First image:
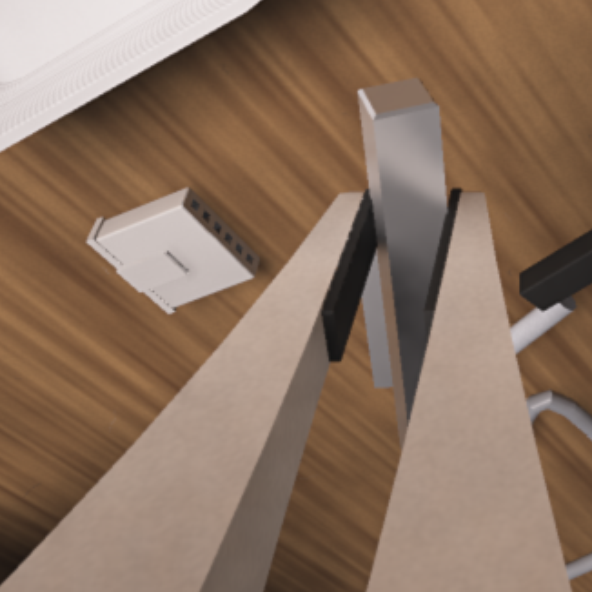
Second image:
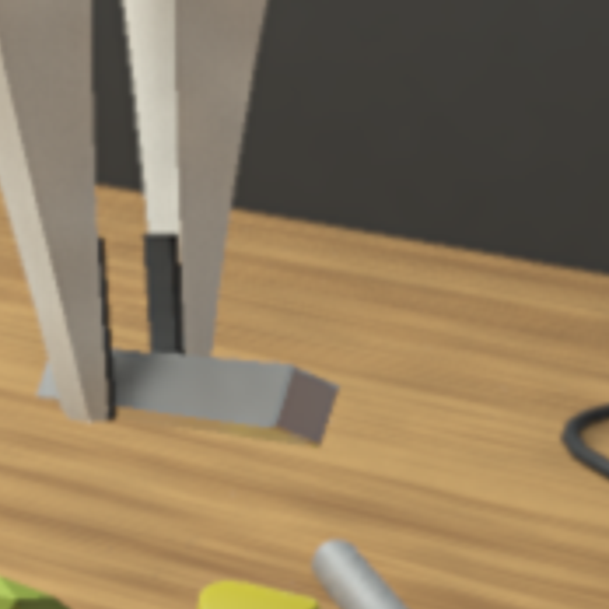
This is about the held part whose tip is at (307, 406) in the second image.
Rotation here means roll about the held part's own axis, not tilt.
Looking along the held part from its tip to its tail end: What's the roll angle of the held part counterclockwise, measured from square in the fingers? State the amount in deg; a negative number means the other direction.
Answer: -25
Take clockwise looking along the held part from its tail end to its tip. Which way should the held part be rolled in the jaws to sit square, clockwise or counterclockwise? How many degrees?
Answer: 25° clockwise
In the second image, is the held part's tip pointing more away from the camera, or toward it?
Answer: toward
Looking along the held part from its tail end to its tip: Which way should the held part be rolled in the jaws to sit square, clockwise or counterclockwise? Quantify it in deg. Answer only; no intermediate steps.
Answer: 25° clockwise
